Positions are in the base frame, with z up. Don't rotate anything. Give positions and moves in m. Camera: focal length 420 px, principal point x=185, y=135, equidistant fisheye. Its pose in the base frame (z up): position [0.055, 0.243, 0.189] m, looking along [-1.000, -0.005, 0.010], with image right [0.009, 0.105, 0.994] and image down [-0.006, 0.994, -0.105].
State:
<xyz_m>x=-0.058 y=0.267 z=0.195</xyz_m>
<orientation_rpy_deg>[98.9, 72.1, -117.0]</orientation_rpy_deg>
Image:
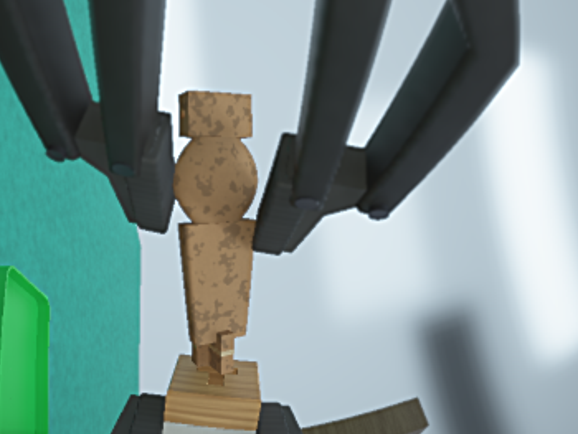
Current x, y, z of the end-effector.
x=-0.058 y=0.267 z=0.195
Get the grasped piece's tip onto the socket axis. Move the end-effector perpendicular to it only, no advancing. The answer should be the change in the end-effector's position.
x=0.003 y=0.000 z=0.000
